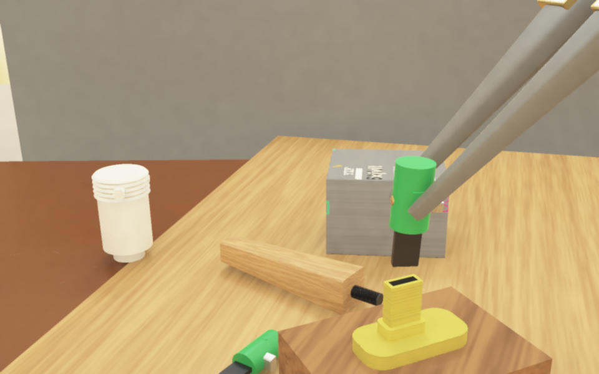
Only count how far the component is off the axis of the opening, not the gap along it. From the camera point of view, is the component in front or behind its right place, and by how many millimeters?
In front, 2.0 mm
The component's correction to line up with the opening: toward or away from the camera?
Away
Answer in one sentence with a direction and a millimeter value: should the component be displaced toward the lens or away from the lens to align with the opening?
It should be displaced 2.0 mm away from the lens.
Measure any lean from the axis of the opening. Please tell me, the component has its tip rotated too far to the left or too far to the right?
Too far to the left.
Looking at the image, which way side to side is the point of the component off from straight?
Left
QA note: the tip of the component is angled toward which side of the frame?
Left
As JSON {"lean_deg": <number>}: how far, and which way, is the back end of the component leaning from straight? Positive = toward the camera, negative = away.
{"lean_deg": 2}
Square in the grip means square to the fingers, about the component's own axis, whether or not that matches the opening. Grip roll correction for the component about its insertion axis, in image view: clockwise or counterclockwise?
counterclockwise
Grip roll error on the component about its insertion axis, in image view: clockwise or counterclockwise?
clockwise
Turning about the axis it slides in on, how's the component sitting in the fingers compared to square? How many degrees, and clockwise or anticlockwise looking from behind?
10 degrees clockwise
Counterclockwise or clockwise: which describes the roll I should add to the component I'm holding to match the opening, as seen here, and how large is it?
Counterclockwise, 18°.
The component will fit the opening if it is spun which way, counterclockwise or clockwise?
counterclockwise
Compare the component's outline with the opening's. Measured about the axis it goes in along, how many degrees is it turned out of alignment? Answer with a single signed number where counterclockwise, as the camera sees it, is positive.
-18 degrees
